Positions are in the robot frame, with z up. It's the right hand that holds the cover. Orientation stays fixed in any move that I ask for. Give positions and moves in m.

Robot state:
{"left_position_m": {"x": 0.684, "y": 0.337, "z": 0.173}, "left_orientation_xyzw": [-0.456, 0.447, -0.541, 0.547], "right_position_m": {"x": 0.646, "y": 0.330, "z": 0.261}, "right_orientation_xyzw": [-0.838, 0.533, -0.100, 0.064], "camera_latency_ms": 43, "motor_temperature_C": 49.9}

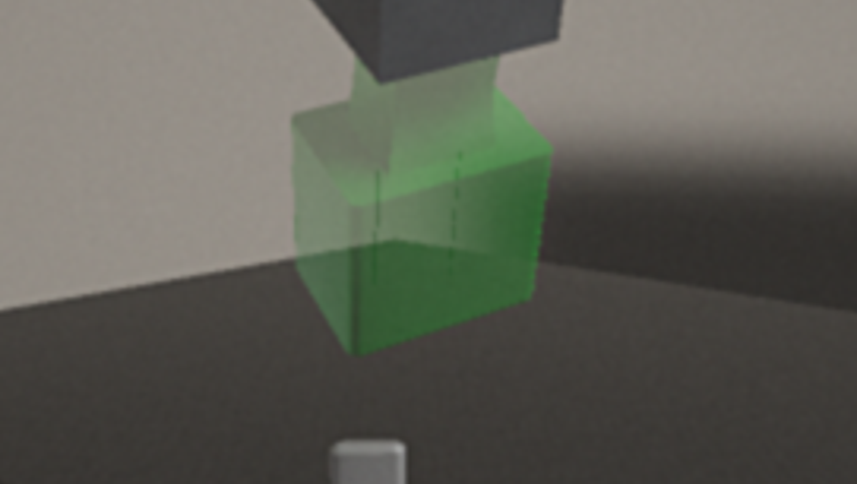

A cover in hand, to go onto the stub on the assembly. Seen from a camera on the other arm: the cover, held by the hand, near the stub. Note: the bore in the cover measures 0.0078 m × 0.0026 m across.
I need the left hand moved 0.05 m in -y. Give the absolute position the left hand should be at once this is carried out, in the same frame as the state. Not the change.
{"x": 0.684, "y": 0.287, "z": 0.173}
